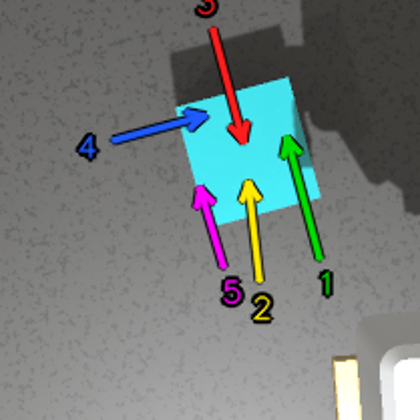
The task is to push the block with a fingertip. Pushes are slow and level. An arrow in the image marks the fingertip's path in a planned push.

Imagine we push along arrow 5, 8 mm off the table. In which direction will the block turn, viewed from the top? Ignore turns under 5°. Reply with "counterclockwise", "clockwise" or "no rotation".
clockwise
